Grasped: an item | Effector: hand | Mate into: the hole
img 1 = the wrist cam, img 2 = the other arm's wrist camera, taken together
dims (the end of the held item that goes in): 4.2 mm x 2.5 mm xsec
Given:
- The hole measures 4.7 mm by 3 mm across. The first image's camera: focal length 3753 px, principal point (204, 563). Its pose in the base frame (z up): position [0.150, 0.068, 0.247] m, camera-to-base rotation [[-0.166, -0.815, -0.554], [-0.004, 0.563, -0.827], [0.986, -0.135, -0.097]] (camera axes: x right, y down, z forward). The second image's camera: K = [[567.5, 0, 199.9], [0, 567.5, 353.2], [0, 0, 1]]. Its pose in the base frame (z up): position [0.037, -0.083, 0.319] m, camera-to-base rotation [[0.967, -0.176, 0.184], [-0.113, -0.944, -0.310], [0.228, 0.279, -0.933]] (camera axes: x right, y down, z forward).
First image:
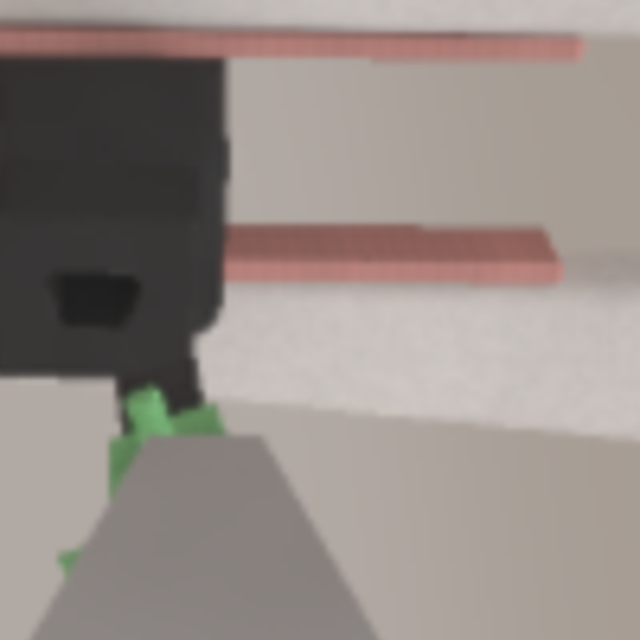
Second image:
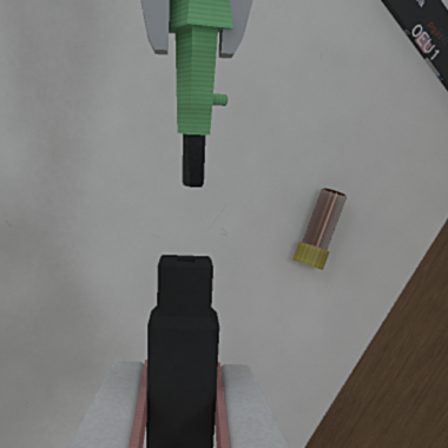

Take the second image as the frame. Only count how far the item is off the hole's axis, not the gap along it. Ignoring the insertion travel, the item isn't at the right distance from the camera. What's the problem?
It's too close to the camera.
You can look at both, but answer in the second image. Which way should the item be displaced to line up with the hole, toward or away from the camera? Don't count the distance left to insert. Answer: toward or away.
away
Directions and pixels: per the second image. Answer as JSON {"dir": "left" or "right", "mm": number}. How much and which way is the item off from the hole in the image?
{"dir": "right", "mm": 1}
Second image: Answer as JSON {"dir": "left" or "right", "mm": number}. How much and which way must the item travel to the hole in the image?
{"dir": "left", "mm": 1}
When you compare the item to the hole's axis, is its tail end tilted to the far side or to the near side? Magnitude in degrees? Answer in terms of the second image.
Near side, 4 degrees
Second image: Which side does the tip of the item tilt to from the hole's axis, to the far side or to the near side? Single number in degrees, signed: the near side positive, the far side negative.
-4
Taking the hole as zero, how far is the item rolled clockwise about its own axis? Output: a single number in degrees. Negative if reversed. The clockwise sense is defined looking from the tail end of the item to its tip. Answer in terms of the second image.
-22
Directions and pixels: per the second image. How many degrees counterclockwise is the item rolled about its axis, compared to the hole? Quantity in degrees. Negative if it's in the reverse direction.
22
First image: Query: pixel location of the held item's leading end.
(162, 385)
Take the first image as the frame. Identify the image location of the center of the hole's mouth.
(92, 301)
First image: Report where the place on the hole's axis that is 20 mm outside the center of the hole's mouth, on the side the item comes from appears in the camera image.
(82, 460)
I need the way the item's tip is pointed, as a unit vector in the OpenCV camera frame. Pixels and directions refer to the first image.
[-0.08, -0.44, 0.89]
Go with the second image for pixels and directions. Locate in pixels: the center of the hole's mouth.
(185, 259)
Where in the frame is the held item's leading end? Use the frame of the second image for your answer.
(192, 186)
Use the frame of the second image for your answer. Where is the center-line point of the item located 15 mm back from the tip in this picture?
(194, 80)
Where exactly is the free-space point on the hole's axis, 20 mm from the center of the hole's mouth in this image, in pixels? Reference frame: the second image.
(189, 133)
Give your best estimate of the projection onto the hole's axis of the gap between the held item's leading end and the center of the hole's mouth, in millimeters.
12 mm
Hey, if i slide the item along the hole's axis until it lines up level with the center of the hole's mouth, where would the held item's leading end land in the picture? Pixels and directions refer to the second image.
(189, 263)
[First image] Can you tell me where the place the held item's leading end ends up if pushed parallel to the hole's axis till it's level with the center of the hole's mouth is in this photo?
(163, 293)
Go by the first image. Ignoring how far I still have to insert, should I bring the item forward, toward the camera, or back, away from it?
I should bring it back.
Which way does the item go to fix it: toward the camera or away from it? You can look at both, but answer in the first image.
Away from the camera, 1 mm.
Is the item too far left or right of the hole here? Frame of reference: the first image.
right
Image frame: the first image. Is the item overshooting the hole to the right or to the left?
right
